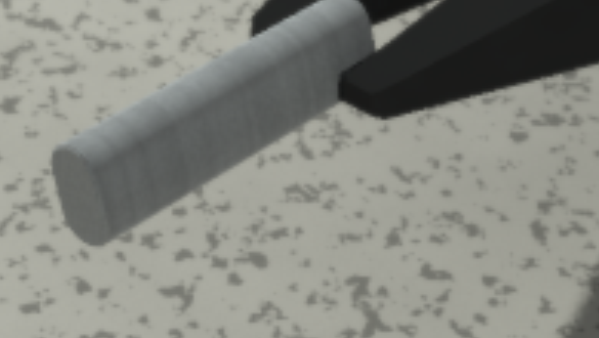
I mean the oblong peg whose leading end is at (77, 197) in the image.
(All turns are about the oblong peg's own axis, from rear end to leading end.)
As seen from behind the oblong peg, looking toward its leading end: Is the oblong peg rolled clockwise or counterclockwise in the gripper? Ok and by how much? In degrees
18.4° clockwise

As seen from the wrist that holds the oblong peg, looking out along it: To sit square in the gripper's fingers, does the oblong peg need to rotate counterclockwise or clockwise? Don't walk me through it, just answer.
counterclockwise

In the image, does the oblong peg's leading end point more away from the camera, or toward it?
toward

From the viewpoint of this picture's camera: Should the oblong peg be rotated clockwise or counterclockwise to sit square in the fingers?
clockwise
